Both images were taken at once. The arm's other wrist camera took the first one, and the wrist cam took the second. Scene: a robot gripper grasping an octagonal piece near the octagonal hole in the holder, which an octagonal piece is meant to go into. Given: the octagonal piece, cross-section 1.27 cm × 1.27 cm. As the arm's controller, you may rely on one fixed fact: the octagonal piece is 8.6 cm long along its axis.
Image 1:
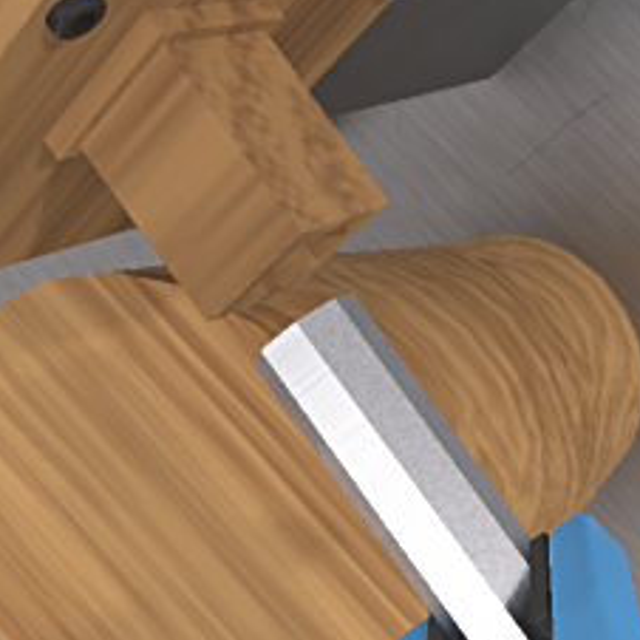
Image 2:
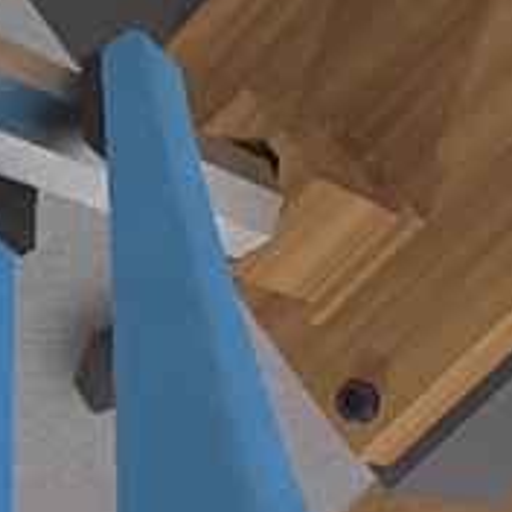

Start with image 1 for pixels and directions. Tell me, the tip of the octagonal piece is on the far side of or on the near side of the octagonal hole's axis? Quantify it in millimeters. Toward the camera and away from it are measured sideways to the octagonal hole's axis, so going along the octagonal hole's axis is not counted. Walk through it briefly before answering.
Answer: Image 1: tip at [303, 329], octagonal hole at [300, 262]
Image 2: tip at [235, 204], octagonal hole at [234, 177]
Let g be the gap along the axis, d the offset away from image 1's camera, and s the offset to the right in image 1
s ≈ -4.2 mm
In image 1 it looks 6.2 mm out along the axis: 0.98 g + 0.19 d = 6.2
In image 2 it looks 3.0 mm across the axis (down is positive): -0.89 d + 0.46 s = 3.0
Solving: g = 7.4 mm, d = -5.5 mm
Final answer: Near side, 5.5 mm
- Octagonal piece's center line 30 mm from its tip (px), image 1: [461, 547]
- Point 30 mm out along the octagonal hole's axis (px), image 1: [453, 473]
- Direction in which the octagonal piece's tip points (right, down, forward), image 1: [-0.59, -0.81, 0.00]
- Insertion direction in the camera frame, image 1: [-0.59, -0.81, 0.00]
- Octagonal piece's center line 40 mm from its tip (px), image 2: [52, 128]
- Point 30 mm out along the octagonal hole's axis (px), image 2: [110, 123]
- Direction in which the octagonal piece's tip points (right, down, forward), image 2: [0.58, 0.32, 0.75]
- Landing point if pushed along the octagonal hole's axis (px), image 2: [263, 215]
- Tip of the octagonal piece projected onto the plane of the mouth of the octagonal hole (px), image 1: [264, 275]
